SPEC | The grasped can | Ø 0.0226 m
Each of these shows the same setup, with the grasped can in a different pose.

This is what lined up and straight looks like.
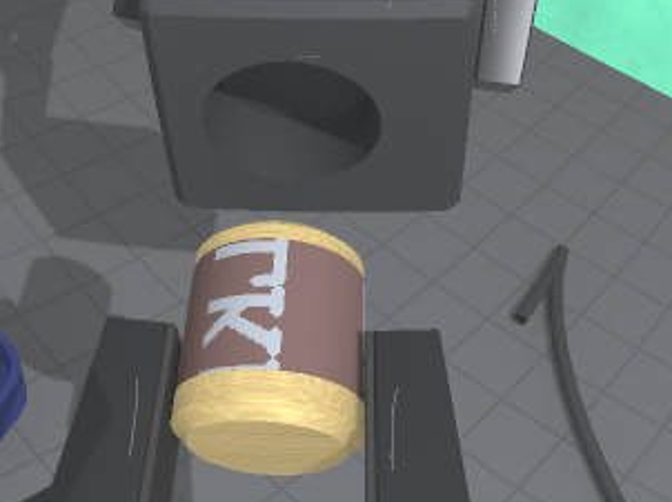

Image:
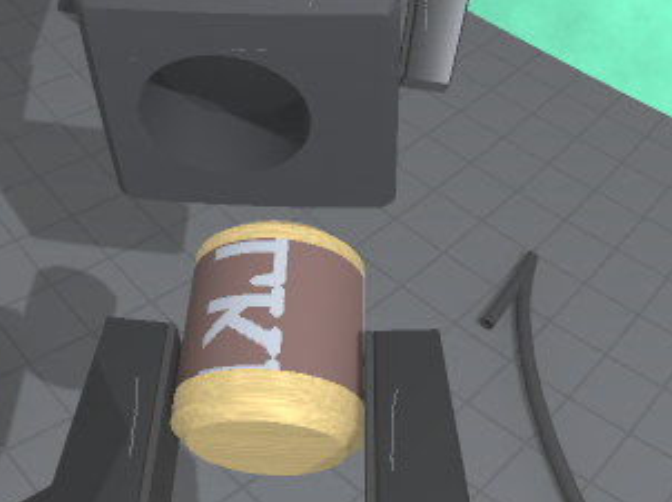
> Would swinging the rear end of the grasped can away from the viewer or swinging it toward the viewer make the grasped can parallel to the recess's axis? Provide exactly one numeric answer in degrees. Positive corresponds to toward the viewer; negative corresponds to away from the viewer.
1
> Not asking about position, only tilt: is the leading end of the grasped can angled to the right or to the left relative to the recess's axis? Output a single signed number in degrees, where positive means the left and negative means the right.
0
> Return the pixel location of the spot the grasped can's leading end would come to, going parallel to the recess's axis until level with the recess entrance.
[292, 113]
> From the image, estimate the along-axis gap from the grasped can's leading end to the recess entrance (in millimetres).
29.2

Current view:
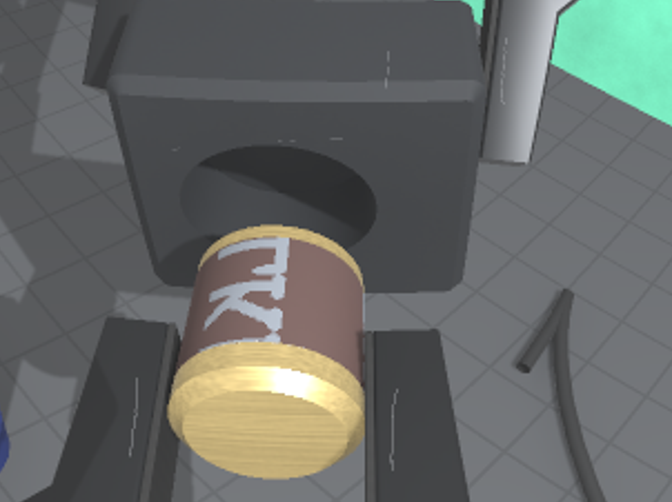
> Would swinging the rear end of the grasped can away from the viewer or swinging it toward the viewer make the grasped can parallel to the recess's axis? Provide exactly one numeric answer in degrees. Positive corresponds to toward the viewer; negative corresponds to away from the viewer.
-13
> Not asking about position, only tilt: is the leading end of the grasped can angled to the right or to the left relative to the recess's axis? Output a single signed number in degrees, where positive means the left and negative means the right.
-1
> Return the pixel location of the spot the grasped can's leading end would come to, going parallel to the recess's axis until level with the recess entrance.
[284, 223]
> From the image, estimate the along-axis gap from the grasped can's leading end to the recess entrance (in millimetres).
9.6

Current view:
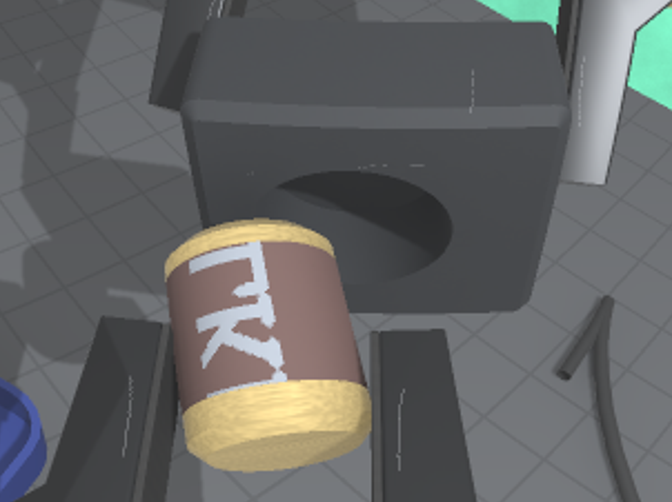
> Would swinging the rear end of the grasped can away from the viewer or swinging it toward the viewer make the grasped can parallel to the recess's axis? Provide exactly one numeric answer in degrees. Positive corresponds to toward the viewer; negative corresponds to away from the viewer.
7
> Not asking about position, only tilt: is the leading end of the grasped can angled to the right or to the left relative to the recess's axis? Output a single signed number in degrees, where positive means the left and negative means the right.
15
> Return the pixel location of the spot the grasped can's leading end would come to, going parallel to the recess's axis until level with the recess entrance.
[253, 216]
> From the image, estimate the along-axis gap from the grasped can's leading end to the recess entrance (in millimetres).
6.3

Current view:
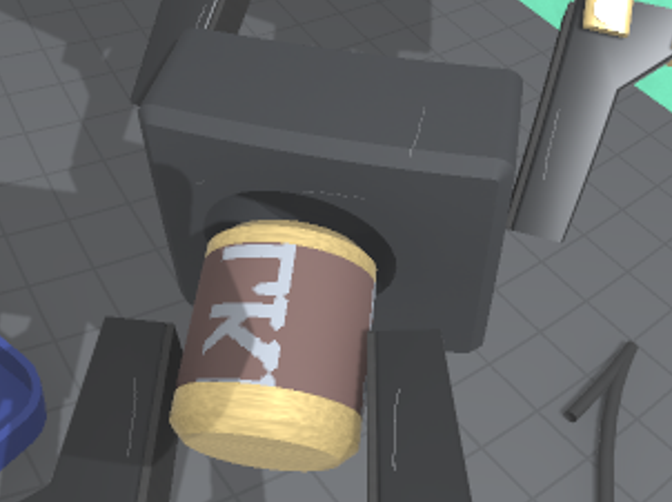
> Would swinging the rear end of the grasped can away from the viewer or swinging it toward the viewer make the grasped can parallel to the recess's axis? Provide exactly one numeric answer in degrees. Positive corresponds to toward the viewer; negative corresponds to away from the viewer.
7
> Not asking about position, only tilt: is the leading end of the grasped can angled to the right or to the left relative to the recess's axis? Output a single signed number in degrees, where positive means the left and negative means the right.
8
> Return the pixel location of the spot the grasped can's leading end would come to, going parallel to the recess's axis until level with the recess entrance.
[301, 227]
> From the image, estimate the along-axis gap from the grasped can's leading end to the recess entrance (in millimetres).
4.5

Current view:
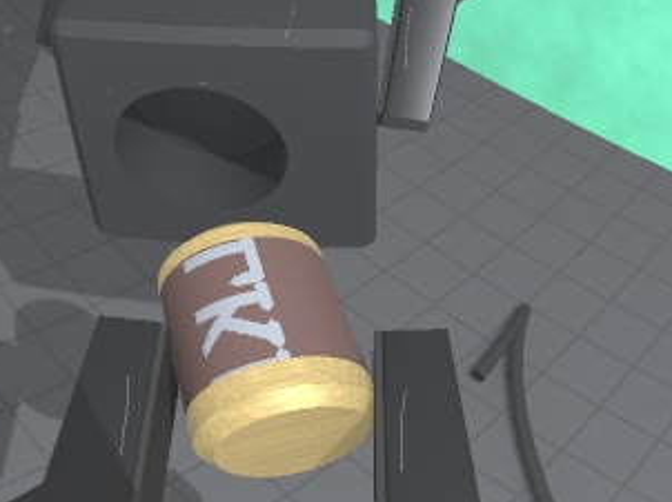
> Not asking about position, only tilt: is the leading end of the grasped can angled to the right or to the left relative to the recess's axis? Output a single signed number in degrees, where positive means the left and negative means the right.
18
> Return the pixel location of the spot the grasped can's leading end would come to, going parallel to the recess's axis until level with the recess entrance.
[253, 147]
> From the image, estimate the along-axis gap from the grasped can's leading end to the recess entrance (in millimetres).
24.6

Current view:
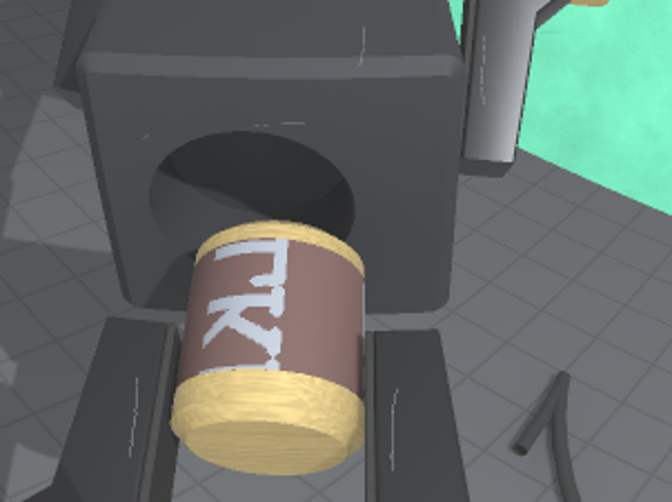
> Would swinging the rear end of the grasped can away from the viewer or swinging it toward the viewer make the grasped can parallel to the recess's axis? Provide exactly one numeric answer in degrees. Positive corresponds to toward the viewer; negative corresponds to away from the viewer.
10
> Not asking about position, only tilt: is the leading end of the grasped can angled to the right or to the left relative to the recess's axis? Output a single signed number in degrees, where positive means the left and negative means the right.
0
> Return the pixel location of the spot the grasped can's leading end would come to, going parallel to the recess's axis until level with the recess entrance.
[282, 237]
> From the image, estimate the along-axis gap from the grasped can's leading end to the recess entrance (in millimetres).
4.3

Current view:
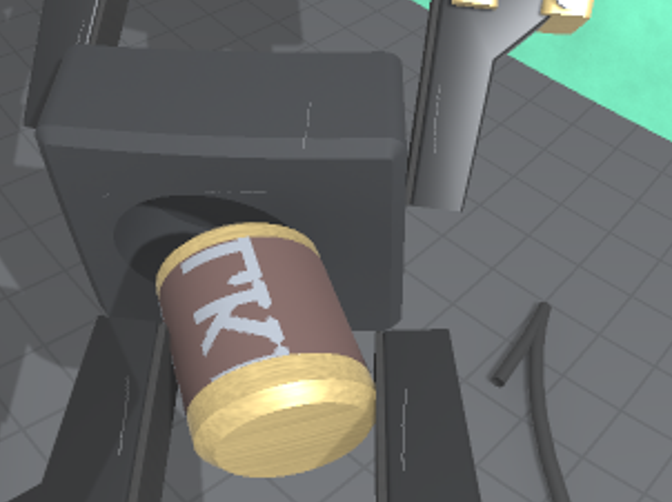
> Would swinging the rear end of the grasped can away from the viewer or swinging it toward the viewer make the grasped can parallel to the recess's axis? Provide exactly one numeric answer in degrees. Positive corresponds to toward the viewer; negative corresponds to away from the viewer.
-8
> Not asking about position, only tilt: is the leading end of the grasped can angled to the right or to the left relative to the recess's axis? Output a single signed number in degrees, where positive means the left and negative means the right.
17
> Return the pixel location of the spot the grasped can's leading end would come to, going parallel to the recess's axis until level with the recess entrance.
[239, 234]
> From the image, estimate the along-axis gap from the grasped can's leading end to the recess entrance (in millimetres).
5.7
